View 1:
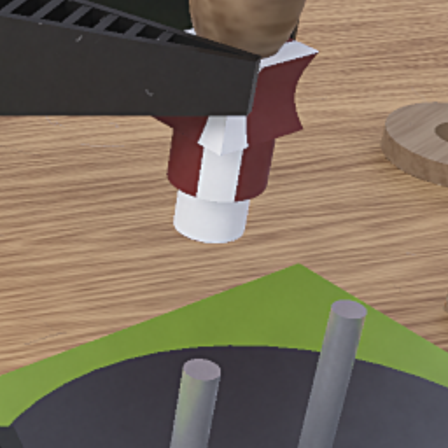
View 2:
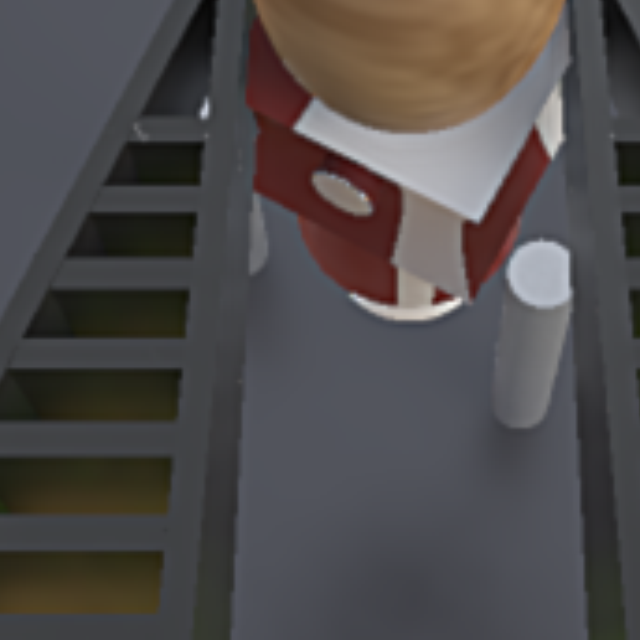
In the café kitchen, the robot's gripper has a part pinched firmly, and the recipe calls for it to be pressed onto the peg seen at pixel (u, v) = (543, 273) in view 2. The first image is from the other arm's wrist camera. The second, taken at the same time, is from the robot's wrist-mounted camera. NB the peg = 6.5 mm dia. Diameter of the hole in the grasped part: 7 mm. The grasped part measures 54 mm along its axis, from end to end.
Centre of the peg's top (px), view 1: [202, 369]
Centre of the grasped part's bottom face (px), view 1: [208, 226]
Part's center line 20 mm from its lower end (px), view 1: [226, 117]
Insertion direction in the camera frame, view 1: [-0.04, 0.78, 0.62]
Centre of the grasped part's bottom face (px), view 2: [409, 248]
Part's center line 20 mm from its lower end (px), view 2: [409, 132]
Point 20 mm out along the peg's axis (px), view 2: [561, 180]
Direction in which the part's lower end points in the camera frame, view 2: [0.00, 0.55, 0.84]
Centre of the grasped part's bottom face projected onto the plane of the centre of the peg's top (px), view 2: [409, 336]
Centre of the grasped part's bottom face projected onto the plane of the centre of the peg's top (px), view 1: [192, 326]
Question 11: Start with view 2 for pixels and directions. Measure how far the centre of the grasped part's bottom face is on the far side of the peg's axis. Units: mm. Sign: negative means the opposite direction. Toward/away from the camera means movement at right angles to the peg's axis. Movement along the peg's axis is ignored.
-7.4
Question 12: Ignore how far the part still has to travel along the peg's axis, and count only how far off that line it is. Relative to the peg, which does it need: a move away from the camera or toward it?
away
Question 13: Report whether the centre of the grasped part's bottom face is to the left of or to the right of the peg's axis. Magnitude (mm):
11.5 mm left
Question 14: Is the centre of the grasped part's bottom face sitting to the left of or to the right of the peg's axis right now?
Left
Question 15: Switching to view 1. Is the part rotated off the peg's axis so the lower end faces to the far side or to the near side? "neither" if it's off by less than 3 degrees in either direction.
neither
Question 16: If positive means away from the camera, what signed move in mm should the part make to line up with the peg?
-13.4 mm
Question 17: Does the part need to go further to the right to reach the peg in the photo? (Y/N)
Y
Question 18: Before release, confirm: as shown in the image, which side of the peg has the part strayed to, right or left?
Left
